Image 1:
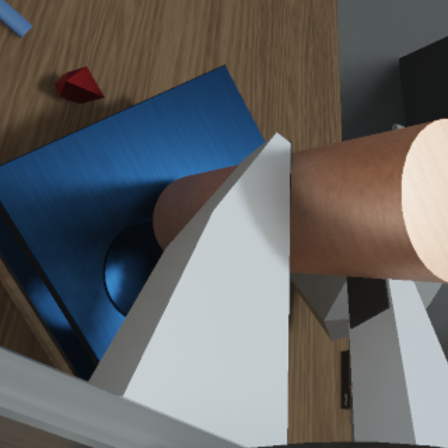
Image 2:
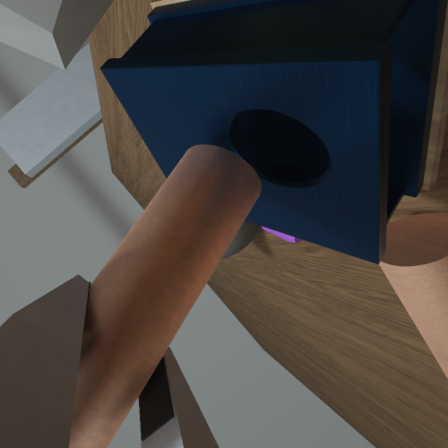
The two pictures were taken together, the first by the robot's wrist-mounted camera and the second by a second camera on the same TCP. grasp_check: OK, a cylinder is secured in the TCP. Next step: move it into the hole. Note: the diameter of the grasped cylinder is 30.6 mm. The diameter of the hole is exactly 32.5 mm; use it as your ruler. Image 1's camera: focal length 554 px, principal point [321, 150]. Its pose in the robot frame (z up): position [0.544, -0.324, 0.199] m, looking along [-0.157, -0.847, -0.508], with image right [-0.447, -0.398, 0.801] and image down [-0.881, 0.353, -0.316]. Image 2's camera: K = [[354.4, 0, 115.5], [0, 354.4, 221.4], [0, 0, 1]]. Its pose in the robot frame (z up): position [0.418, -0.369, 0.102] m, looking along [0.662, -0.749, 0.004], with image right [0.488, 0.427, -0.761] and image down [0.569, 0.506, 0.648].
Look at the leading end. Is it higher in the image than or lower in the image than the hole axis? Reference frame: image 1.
Higher
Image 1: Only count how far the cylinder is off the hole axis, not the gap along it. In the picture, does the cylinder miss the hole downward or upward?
It misses upward in the picture.
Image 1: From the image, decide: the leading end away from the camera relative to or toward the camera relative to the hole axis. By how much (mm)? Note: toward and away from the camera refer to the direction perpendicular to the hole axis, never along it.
13 mm away
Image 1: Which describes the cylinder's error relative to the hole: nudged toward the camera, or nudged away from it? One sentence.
It's nudged away from the camera.
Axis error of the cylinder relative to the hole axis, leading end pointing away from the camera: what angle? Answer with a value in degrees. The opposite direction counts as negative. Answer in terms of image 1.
3
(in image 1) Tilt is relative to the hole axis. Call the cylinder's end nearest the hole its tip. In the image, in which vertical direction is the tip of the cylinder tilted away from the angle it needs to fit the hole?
Up
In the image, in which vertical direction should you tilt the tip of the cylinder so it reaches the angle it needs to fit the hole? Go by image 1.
Down
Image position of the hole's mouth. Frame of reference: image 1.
[155, 269]
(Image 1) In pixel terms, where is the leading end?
[196, 219]
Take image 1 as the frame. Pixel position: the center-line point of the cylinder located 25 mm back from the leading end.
[232, 216]
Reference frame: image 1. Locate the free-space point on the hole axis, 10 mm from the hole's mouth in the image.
[169, 268]
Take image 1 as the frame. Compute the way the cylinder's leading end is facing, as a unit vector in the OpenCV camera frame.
[-0.61, 0.13, 0.78]
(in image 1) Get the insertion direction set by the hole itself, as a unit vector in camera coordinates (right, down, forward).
[-0.65, 0.20, 0.73]
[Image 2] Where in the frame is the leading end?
[220, 175]
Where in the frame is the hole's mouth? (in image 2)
[273, 151]
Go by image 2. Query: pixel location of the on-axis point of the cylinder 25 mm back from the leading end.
[185, 228]
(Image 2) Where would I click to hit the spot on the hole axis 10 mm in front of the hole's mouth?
[256, 174]
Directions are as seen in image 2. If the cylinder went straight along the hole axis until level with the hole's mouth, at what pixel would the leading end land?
[232, 159]
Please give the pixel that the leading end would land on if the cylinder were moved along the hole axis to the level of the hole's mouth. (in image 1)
[185, 222]
